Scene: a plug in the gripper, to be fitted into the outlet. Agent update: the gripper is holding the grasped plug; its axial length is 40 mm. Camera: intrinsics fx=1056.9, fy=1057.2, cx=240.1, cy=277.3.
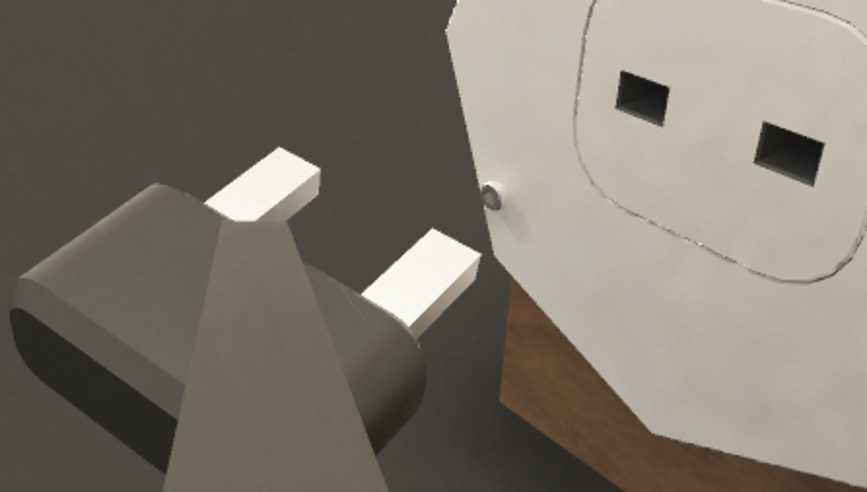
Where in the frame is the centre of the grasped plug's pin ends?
(375, 208)
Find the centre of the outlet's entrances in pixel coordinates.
(710, 124)
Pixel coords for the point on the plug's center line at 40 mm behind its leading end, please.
(134, 416)
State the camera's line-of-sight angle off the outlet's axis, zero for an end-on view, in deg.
40 degrees
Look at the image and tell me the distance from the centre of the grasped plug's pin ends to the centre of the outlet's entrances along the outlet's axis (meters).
0.048 m
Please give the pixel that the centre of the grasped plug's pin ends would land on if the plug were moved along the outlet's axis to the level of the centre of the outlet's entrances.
(653, 100)
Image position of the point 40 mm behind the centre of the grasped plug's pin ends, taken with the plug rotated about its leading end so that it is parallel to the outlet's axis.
(62, 330)
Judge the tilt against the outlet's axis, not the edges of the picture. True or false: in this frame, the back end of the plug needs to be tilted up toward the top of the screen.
True
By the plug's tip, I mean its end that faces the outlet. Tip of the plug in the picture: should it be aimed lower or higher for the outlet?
lower
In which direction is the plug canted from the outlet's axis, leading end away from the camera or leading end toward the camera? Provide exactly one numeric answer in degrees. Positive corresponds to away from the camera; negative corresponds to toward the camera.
8
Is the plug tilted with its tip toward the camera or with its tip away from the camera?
It's tilted 8° with its tip away from the camera.
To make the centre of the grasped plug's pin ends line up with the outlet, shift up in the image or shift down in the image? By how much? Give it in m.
down, 0.006 m
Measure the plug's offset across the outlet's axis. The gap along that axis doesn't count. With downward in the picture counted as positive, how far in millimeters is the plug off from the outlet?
-6 mm
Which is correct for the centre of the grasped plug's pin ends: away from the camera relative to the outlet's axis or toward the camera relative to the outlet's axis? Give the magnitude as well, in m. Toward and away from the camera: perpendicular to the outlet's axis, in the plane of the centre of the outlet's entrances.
away, 0.007 m
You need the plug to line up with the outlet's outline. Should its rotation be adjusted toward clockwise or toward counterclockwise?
It should be adjusted toward counterclockwise.
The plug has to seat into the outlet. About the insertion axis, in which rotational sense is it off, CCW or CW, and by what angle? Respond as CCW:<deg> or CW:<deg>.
CW:12
